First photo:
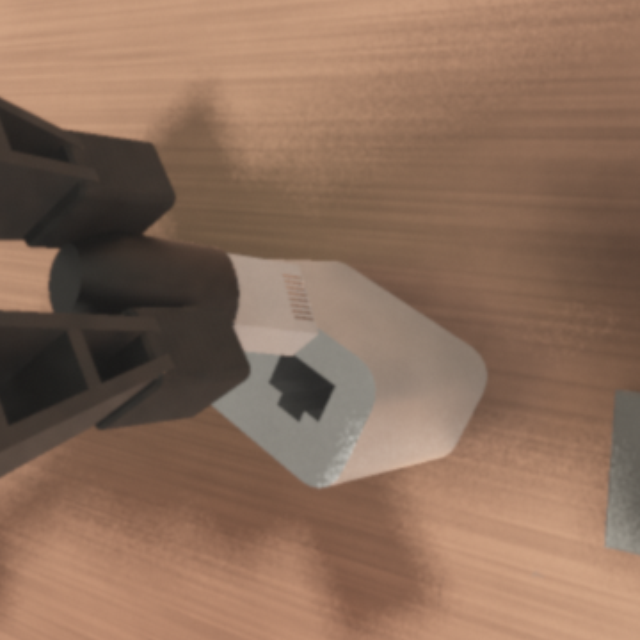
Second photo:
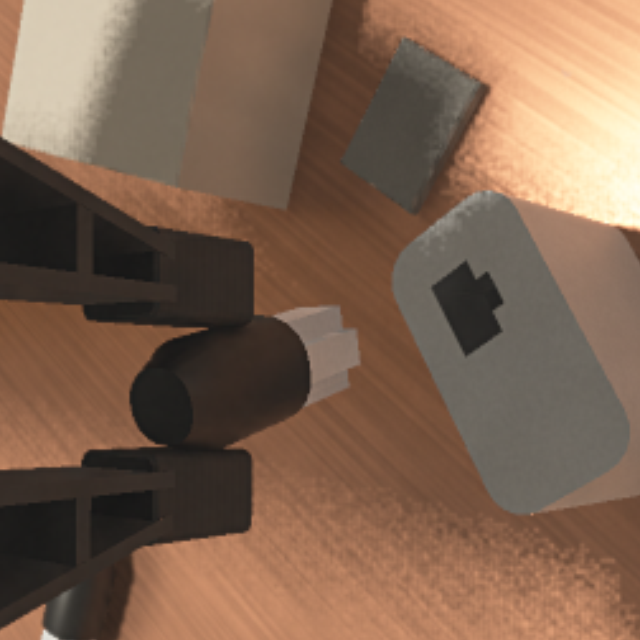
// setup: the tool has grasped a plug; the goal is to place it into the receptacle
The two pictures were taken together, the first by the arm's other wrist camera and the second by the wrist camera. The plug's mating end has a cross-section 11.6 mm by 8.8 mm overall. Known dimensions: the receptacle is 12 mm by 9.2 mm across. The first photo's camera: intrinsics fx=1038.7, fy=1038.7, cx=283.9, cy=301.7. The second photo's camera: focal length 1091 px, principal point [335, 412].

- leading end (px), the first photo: [296, 310]
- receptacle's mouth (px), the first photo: [301, 384]
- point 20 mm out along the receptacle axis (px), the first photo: [218, 394]
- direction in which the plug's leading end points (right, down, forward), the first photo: [0.79, 0.11, 0.61]
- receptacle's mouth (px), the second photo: [465, 308]
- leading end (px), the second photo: [325, 346]
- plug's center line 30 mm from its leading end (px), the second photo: [198, 393]
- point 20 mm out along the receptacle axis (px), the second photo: [383, 298]
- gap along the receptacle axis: 13.7 mm
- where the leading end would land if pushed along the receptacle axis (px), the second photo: [382, 350]
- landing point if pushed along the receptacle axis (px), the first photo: [350, 309]
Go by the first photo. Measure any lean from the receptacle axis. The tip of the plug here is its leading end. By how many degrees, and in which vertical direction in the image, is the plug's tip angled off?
8° down
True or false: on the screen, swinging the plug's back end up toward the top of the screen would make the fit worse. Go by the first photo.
True
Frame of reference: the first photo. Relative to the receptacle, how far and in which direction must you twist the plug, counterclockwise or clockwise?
Twist it 31° counterclockwise.
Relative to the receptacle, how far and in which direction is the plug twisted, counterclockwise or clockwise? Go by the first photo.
It's twisted 31° clockwise.
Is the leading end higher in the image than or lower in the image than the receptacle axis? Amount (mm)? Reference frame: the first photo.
higher, 11.4 mm
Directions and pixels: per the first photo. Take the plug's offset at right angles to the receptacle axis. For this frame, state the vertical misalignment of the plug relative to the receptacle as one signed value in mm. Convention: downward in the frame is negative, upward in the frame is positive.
+11.4 mm
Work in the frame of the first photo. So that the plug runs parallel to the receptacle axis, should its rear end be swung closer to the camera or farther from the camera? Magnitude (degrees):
closer, 13°
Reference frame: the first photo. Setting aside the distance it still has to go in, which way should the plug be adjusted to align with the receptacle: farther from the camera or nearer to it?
Farther
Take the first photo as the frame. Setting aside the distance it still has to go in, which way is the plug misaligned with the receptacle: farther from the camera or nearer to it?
Nearer
